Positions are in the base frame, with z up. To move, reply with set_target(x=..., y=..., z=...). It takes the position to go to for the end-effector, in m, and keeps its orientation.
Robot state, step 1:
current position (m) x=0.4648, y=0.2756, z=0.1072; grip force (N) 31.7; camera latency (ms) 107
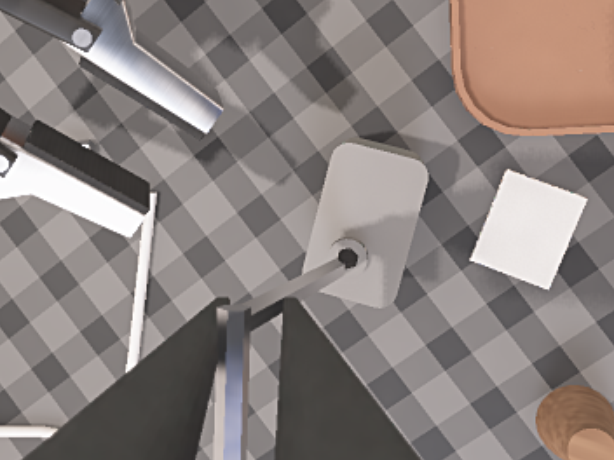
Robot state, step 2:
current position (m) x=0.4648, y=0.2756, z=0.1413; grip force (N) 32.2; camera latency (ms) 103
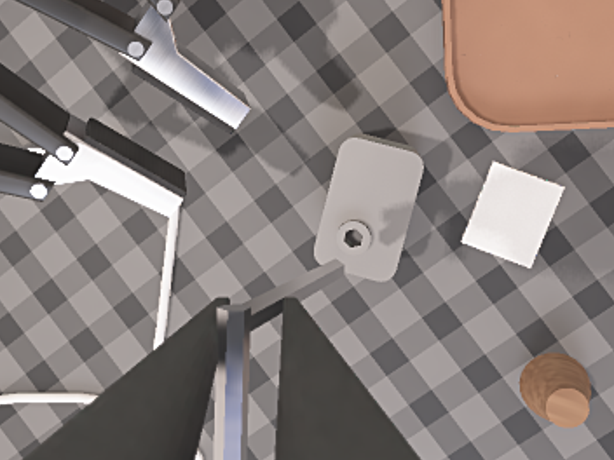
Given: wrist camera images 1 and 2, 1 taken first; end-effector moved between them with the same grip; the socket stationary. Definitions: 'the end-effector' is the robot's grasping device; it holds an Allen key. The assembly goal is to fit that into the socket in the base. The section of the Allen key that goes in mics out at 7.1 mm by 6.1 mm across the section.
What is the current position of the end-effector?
x=0.4648, y=0.2756, z=0.1413
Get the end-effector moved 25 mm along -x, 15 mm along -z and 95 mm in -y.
set_target(x=0.4398, y=0.1806, z=0.1263)
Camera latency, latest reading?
103 ms
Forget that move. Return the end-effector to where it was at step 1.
set_target(x=0.4648, y=0.2756, z=0.1072)
